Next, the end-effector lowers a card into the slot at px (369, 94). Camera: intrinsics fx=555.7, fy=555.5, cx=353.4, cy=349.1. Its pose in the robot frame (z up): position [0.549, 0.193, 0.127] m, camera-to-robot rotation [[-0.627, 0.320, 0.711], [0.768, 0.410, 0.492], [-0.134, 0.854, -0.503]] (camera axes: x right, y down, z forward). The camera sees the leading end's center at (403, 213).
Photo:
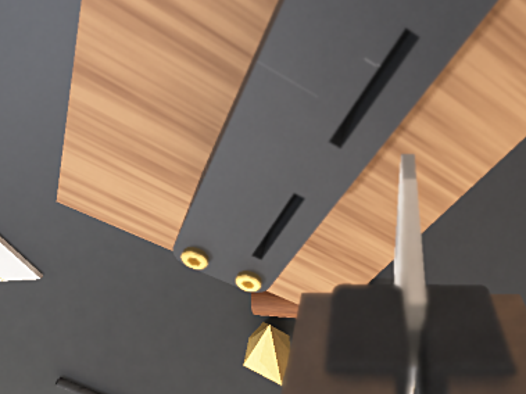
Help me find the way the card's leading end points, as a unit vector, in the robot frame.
[0.16, -0.02, -0.99]

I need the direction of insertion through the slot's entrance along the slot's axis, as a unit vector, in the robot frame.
[0.00, 0.00, -1.00]

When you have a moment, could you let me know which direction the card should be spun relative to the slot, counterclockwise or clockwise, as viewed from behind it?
Clockwise

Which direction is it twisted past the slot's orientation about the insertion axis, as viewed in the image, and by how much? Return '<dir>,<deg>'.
counterclockwise,31

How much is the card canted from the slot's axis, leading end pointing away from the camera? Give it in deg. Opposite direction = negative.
7

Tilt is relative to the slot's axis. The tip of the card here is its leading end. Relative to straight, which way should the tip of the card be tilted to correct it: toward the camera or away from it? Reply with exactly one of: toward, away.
toward

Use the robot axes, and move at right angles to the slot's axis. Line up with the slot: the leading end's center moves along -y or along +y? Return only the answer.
-y

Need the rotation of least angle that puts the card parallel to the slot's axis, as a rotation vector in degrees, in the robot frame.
[1, 9, 0]

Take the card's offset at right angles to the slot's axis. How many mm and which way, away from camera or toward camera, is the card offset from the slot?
15 mm away from the camera.

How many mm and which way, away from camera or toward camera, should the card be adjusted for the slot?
15 mm toward the camera.

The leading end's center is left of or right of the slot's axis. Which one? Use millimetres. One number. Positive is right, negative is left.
9
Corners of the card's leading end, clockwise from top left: (401, 152), (414, 153), (404, 262), (394, 262)
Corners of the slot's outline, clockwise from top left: (405, 27), (420, 37), (340, 148), (328, 141)
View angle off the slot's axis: 35°
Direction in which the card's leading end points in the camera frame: [0.02, -0.80, 0.60]
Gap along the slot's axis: 10 mm
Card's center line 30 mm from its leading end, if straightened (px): (385, 359)
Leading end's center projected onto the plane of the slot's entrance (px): (408, 174)
